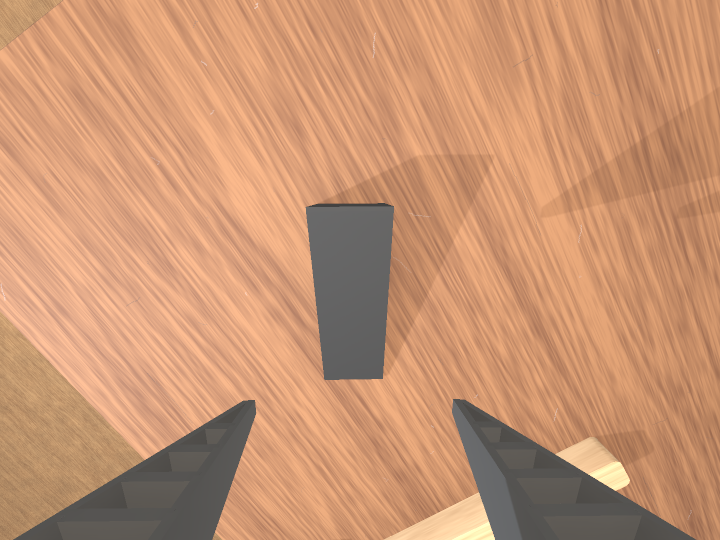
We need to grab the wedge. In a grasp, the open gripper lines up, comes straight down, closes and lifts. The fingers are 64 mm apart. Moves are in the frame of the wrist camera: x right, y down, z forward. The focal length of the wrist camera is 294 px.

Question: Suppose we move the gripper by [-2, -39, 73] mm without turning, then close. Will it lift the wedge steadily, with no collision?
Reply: Yes

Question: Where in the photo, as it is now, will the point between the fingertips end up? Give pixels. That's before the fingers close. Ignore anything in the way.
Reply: [354, 279]
